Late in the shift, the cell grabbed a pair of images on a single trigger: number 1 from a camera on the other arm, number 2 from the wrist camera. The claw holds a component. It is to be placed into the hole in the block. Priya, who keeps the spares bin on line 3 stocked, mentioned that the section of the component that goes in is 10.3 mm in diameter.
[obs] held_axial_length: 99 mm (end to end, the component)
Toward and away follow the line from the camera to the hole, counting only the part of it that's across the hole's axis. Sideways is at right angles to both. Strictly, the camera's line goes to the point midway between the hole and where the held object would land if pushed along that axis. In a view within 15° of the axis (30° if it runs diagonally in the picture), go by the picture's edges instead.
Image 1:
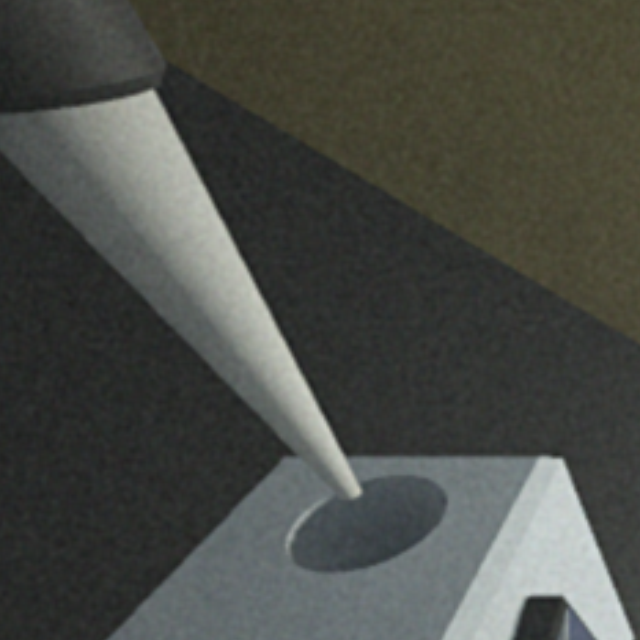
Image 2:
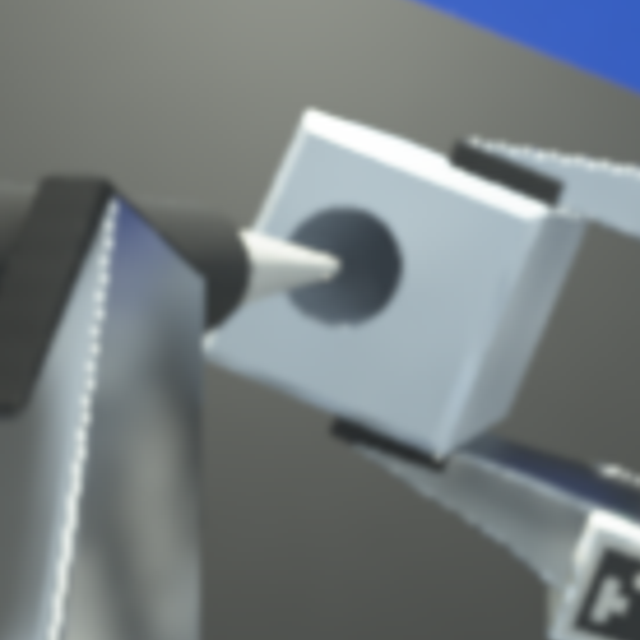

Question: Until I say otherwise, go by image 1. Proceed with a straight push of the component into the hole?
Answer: Yes. It's lined up and straight, so push it straight in.
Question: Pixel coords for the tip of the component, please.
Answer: (350, 493)
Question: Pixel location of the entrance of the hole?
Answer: (369, 520)
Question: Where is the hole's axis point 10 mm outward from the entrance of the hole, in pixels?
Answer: (318, 449)
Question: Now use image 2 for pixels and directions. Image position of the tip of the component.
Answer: (330, 267)
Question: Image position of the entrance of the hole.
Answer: (341, 266)
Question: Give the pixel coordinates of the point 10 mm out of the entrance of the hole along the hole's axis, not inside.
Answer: (312, 267)
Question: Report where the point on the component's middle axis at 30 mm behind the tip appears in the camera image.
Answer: (220, 269)
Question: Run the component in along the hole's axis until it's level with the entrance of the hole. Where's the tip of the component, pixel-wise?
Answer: (341, 266)
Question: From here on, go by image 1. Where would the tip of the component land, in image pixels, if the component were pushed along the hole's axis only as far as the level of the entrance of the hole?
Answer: (369, 520)
